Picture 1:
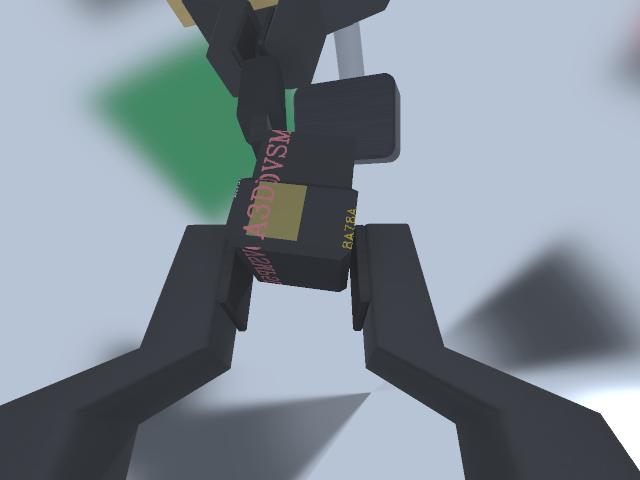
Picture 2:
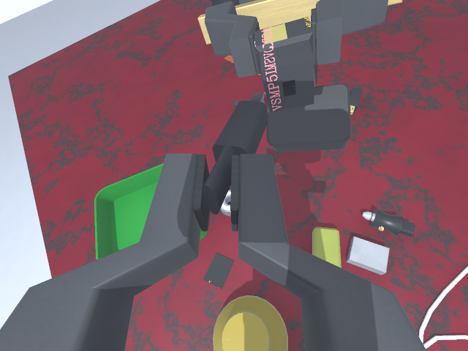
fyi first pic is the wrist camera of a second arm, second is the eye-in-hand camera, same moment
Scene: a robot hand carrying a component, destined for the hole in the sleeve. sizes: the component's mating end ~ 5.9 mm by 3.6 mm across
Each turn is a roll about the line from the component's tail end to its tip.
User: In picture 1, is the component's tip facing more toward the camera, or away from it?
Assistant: toward

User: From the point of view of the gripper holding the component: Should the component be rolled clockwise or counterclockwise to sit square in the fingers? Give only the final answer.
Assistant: clockwise

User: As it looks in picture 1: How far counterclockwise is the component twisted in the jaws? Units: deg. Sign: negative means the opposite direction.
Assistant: -7.4

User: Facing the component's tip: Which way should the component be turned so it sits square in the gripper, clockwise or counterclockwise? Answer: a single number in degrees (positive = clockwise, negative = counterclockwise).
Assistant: -7.4
